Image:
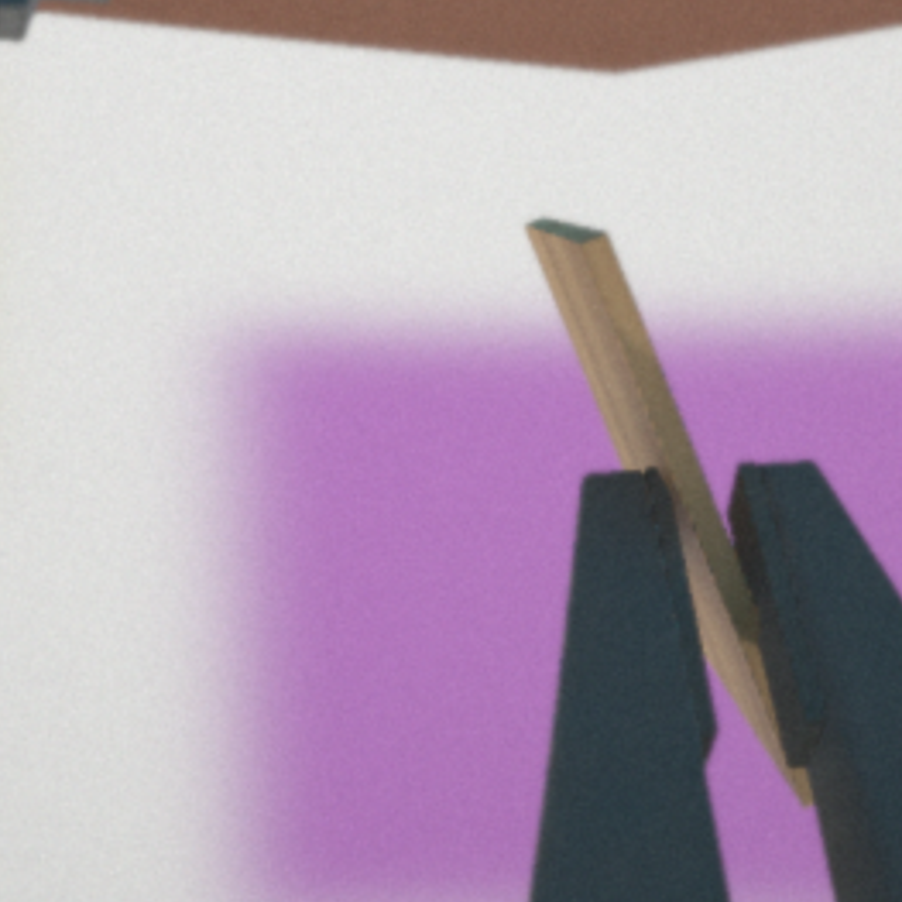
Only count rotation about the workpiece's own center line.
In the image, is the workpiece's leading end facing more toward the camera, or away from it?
away

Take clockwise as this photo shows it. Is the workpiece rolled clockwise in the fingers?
no

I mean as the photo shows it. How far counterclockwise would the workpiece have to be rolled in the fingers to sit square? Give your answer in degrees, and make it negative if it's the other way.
-22
